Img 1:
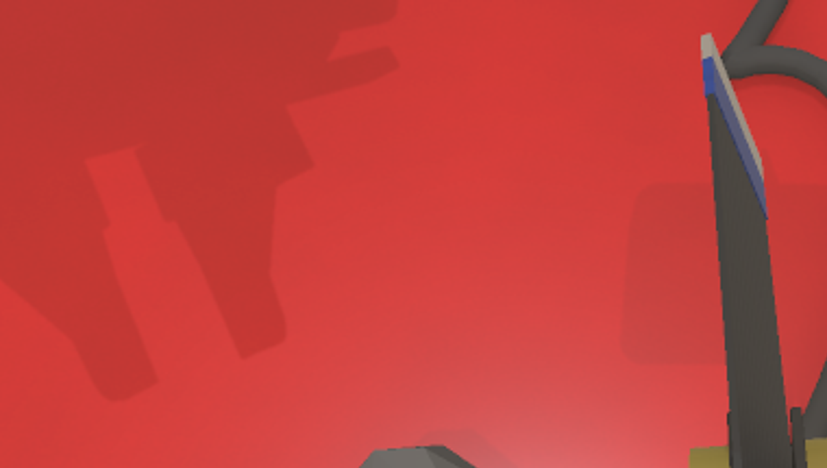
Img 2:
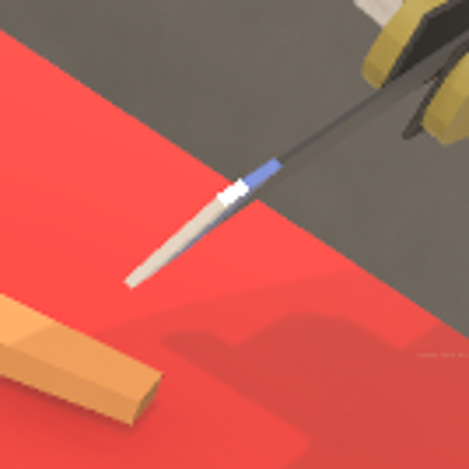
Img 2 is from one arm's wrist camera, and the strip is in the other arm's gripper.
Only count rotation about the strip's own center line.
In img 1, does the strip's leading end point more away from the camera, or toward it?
Away
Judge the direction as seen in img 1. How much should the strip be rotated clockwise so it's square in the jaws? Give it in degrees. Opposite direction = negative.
15
